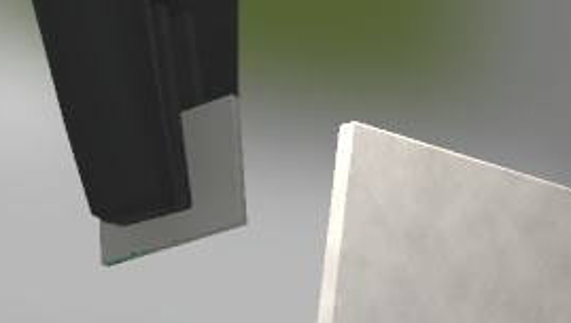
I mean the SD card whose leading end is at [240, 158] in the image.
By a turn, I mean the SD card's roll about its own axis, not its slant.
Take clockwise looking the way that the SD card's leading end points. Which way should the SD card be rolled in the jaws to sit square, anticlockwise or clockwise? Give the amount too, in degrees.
Clockwise, 11°
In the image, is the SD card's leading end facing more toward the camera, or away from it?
Toward
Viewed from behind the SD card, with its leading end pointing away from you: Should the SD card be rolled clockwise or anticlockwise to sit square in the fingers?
Clockwise
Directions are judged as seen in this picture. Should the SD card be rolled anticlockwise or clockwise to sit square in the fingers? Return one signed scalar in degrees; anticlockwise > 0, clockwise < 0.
+11
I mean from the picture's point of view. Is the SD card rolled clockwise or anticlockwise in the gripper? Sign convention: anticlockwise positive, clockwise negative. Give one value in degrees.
-11
